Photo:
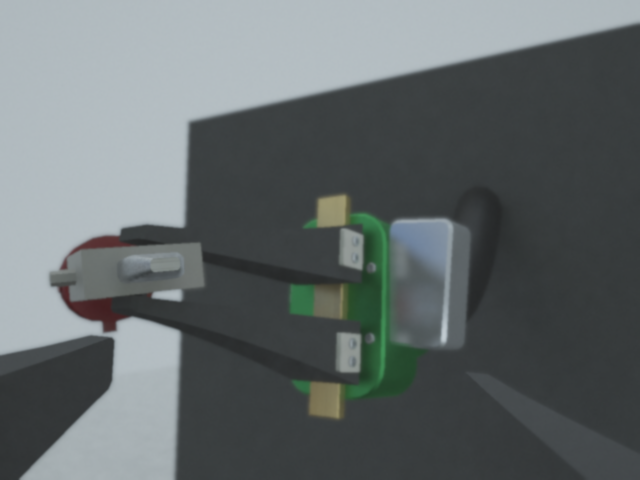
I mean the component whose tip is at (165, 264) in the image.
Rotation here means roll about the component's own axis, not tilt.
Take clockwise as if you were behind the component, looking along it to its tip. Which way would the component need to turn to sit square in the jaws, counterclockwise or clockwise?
Counterclockwise

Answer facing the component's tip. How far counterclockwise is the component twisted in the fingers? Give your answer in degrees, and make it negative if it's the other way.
11
